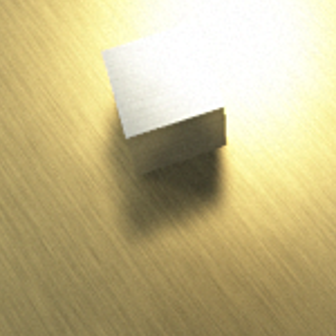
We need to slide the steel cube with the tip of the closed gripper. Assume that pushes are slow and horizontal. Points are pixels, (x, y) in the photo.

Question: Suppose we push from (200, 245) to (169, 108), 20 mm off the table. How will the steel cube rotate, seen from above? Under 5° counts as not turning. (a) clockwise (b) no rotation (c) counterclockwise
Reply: b
